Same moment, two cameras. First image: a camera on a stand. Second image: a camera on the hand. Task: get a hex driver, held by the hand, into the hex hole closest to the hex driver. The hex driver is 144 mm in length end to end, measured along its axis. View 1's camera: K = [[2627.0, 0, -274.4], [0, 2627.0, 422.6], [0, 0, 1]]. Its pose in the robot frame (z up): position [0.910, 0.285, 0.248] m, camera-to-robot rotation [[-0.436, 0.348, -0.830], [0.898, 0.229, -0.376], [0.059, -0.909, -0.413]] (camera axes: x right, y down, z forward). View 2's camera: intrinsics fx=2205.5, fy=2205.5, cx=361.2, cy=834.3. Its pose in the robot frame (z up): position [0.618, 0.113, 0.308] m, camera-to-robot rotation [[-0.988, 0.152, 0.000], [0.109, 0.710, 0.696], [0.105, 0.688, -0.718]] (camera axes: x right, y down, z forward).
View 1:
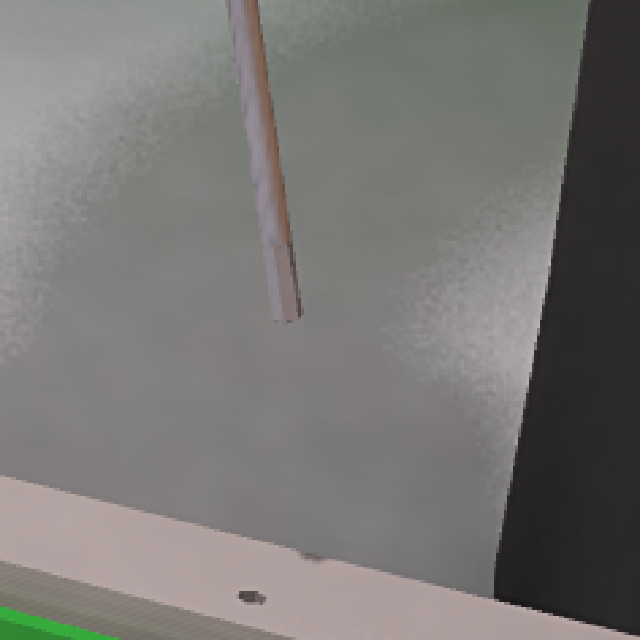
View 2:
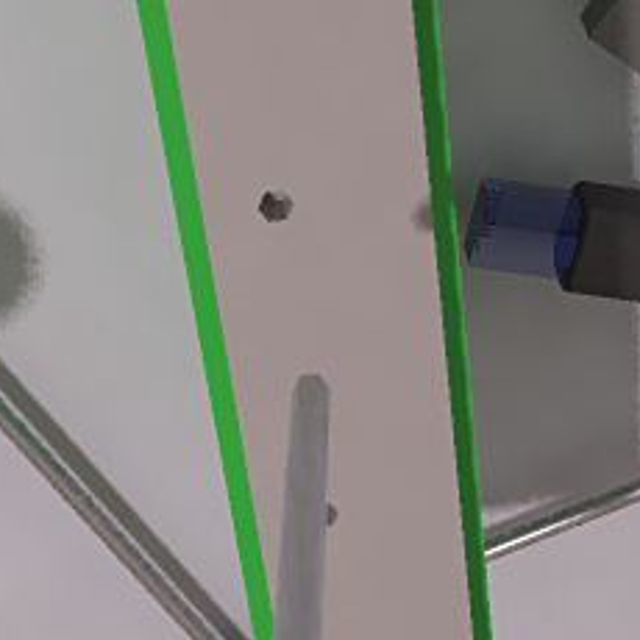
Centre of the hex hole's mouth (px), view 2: [275, 206]
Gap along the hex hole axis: 37.3 mm
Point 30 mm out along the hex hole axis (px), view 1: [287, 377]
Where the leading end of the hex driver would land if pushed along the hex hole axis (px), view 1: [244, 593]
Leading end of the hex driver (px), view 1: [288, 318]
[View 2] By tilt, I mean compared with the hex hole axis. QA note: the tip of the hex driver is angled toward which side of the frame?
Right
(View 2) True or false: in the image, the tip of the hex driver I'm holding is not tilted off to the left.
True
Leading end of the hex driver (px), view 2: [311, 390]
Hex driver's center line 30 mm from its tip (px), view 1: [253, 78]
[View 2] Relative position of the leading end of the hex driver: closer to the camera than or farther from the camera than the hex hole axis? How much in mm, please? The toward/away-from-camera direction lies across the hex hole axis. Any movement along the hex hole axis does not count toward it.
Closer, 1.1 mm
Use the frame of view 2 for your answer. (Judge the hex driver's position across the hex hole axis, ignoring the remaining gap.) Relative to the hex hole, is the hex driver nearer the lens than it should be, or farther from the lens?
Nearer
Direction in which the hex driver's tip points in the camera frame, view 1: [0.21, 0.91, 0.35]
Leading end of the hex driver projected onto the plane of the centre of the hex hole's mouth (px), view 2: [279, 195]
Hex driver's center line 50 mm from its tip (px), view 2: [299, 602]
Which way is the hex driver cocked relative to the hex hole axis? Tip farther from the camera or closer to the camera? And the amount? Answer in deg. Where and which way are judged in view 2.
Farther, 15°
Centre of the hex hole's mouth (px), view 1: [251, 597]
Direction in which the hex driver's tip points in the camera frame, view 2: [0.00, -0.48, 0.88]
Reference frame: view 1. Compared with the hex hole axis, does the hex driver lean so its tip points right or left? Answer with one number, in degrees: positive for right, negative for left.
16
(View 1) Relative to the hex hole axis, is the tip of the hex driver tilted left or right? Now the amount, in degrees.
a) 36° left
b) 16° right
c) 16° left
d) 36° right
b
